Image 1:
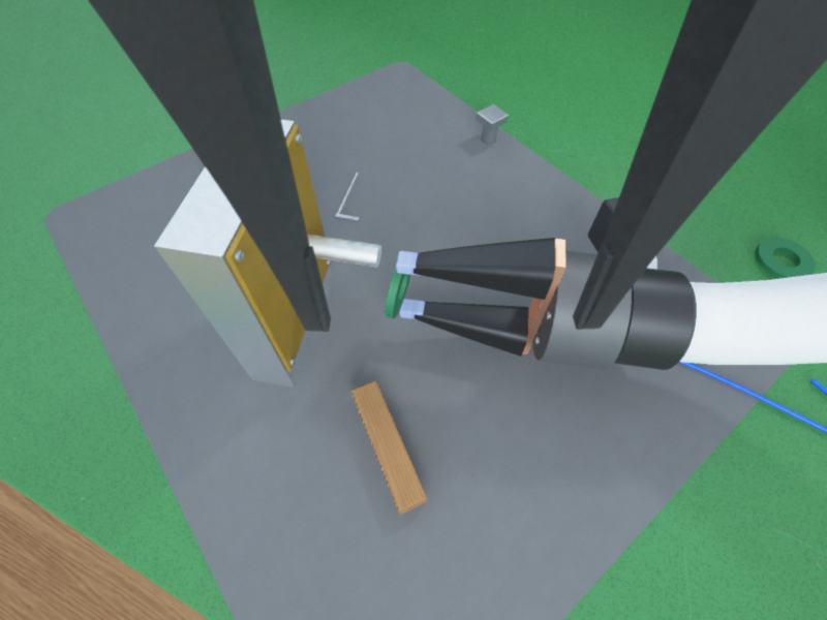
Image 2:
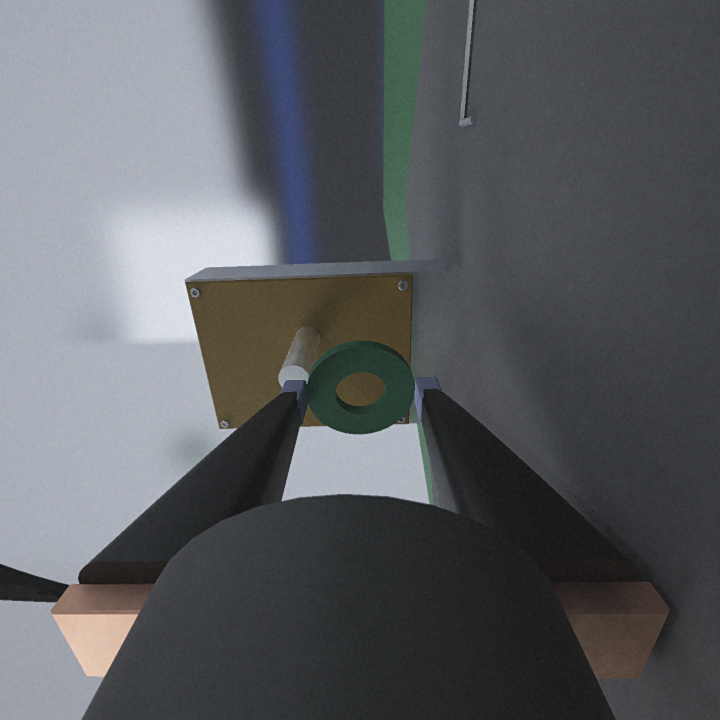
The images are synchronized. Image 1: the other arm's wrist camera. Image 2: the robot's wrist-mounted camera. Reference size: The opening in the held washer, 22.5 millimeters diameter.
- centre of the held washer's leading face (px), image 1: (395, 285)
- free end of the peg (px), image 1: (378, 256)
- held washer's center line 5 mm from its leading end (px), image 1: (402, 287)
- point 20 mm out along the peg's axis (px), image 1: (408, 260)
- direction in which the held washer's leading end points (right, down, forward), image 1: [-0.96, -0.28, 0.11]
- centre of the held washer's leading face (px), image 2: (360, 386)
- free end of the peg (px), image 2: (293, 379)
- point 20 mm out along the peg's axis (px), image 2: (286, 401)
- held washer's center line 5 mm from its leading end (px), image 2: (361, 393)
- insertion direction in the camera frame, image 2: [0.01, -0.42, 0.91]
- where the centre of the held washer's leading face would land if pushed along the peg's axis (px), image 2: (360, 375)
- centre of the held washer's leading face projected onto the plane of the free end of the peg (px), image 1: (381, 283)

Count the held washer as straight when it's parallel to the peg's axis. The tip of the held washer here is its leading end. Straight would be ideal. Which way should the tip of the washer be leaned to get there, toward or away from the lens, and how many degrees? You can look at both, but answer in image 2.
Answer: Away from the lens, 5°

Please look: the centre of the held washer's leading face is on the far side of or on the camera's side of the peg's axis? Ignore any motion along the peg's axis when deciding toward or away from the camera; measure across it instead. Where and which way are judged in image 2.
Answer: camera's side

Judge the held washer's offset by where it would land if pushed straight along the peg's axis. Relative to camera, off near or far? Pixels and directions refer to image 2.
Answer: Near
